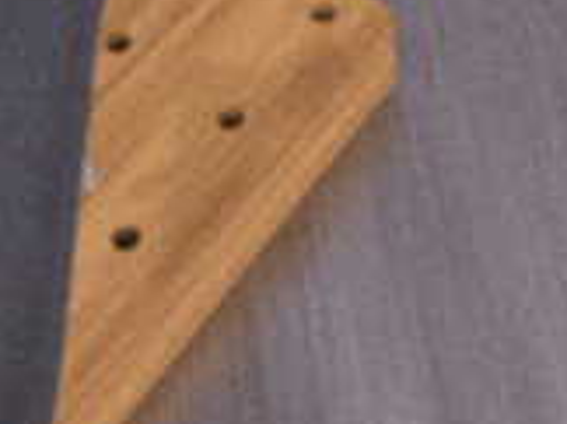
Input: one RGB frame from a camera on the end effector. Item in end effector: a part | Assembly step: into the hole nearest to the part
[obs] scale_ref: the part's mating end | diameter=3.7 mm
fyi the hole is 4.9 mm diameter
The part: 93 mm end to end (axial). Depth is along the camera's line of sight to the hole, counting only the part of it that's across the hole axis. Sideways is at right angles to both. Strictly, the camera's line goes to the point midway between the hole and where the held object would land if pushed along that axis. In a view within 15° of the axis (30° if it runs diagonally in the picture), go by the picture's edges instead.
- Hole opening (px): (125, 237)
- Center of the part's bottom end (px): (93, 190)
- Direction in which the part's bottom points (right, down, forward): [0.00, 0.59, 0.80]
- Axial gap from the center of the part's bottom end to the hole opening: 9.5 mm
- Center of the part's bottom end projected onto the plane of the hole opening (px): (104, 214)
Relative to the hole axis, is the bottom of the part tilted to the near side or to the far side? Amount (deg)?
Can't tell exactly from this view: probably between 23° to the near side and 16° to the far side. A closer look or another angle would help.
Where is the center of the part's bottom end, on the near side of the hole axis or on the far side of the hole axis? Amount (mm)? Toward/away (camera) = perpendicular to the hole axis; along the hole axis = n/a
5.6 mm to the far side
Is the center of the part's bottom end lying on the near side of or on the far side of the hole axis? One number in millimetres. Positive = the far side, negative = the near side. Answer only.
5.6
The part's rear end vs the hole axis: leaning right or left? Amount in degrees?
Can't tell exactly from this view: somewhere between 29° left and 5° right. A closer look or another angle would help.
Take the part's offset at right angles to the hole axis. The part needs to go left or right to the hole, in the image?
Right
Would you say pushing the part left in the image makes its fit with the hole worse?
Yes
